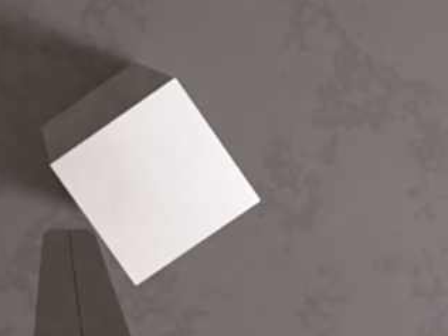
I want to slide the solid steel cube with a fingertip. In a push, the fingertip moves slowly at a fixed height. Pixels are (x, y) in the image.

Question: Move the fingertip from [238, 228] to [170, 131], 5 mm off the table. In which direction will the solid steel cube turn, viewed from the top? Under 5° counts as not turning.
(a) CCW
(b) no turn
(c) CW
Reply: a
